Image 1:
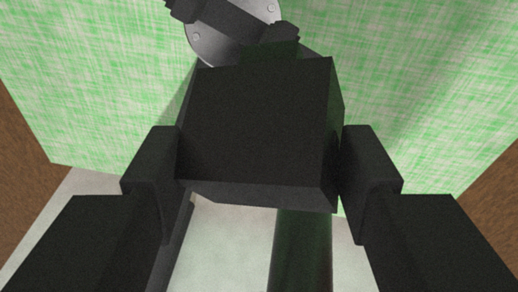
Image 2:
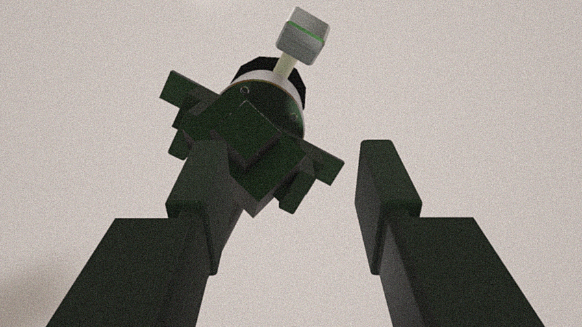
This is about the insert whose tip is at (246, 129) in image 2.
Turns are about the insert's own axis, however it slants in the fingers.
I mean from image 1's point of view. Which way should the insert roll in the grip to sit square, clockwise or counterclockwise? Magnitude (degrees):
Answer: 20.1° clockwise
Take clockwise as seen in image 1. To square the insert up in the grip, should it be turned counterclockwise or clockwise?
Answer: Clockwise
